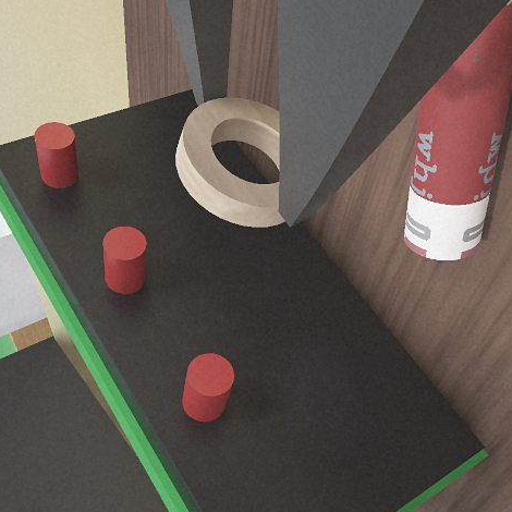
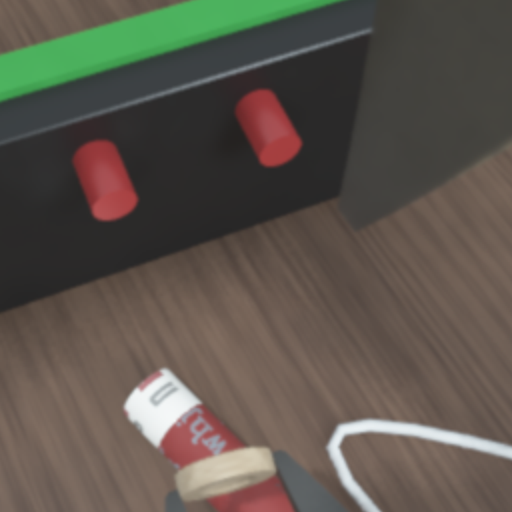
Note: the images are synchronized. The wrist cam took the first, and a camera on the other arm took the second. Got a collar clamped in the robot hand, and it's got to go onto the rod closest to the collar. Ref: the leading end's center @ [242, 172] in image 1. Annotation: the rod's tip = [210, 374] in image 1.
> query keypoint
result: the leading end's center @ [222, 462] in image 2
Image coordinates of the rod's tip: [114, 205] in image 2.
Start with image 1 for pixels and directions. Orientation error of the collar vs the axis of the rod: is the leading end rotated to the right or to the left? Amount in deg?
left, 10°
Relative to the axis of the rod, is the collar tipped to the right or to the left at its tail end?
right
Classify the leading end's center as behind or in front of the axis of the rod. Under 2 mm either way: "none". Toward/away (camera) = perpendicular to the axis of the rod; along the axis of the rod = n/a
in front
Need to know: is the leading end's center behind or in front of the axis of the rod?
in front
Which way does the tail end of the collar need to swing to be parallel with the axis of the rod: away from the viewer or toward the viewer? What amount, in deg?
0°
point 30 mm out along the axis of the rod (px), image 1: [223, 321]
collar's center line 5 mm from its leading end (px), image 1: [251, 152]
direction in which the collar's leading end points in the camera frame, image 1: [-0.31, 0.48, 0.82]
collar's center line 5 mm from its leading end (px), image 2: [227, 483]
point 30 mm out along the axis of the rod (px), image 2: [148, 289]
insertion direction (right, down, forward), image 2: [-0.37, -0.78, 0.50]
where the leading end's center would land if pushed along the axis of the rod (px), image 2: [114, 197]
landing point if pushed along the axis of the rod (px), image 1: [198, 379]
